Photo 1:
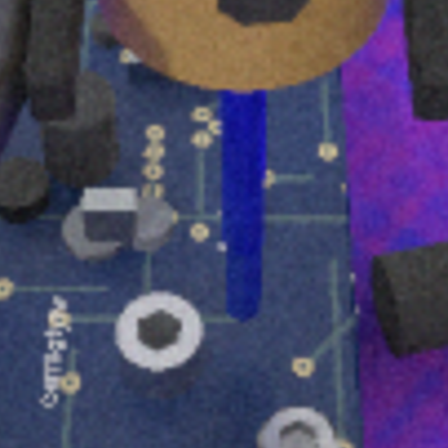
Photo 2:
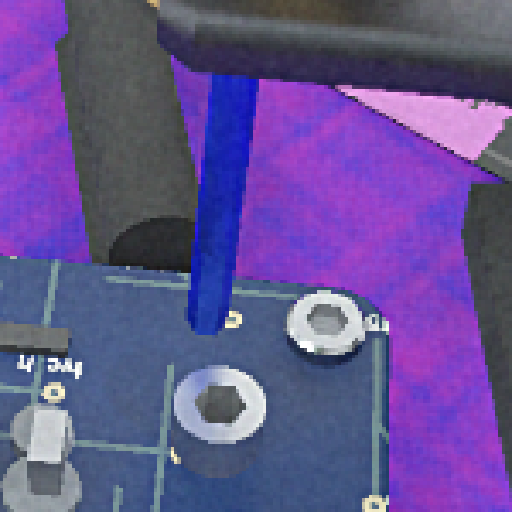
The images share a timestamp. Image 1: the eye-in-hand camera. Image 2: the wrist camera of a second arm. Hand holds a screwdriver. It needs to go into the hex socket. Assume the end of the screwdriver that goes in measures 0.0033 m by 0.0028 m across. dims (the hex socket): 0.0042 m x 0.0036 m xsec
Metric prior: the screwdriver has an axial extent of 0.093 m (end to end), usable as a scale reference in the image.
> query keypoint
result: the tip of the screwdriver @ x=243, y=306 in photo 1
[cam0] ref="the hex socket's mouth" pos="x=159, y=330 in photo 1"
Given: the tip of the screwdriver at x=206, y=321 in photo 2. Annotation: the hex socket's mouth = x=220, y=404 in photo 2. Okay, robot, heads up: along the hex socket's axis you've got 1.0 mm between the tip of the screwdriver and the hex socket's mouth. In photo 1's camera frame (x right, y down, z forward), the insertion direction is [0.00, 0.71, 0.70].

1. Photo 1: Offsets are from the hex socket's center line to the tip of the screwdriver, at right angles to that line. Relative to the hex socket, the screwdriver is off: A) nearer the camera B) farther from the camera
B
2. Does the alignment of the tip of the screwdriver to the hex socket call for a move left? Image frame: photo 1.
Yes
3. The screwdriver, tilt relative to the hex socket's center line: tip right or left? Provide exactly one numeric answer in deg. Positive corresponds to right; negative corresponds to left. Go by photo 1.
0
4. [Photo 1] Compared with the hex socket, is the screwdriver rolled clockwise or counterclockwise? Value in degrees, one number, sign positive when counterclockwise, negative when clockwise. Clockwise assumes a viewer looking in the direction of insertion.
0
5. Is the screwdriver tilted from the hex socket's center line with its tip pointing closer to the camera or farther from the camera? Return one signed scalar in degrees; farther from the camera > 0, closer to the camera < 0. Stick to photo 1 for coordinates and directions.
1
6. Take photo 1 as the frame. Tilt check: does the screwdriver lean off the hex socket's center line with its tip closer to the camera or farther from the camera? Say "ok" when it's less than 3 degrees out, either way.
ok
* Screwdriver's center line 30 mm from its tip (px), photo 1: x=243, y=72
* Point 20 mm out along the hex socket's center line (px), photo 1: x=148, y=184
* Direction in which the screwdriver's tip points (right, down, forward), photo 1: [0.00, 0.70, 0.71]
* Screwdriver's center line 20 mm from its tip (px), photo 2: x=227, y=146
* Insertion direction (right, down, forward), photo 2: [-0.03, 0.61, 0.79]
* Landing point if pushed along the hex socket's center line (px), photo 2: x=205, y=329
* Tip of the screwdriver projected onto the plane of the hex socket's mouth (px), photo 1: x=243, y=313
